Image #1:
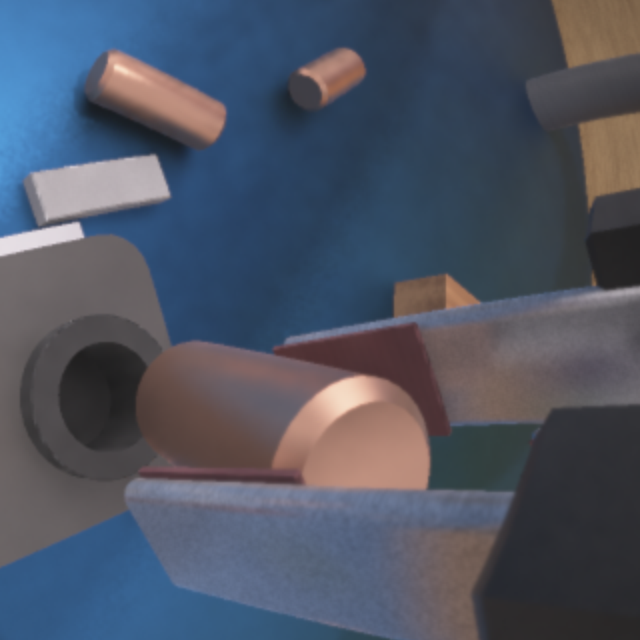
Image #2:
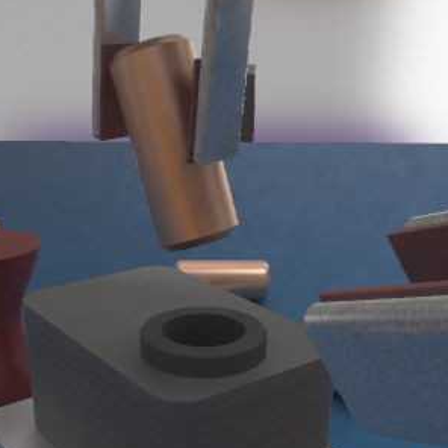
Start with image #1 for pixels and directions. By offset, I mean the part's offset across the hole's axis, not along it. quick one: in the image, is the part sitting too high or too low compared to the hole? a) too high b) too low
b

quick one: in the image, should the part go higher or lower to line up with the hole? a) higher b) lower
a

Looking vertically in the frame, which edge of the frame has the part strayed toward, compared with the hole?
The bottom edge

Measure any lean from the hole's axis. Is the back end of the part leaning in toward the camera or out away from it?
toward

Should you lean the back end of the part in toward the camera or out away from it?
away

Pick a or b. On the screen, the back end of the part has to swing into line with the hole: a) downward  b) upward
b

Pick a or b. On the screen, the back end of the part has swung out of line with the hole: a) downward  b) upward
a

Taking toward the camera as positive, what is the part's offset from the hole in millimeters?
-1.7 mm

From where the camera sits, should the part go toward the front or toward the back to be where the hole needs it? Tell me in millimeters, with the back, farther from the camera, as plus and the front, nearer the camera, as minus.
-1.7 mm
